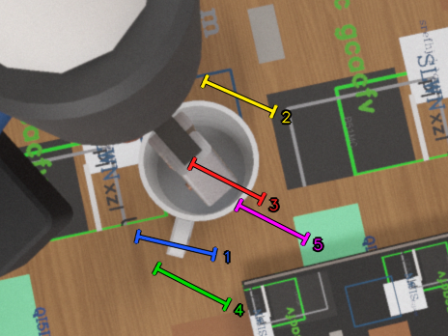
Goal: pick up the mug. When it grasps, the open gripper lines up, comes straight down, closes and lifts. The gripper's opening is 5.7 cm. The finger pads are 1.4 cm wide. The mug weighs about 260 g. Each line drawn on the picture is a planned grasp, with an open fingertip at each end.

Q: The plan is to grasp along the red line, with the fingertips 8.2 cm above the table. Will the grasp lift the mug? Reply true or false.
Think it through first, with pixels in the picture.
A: Open fingertips: (192, 163) and (261, 199)
Way in: clear.
The fingers overlap it by 2.1 cm from their tips.
Width at the pads: 0.4 cm
Once gripped, the pads press on it head-on.
Weight: about 260 g
Center of mass: (198, 173), 3.8 cm horizontally from the middle of where it's gripped
The pads can hold that.
Answer: true
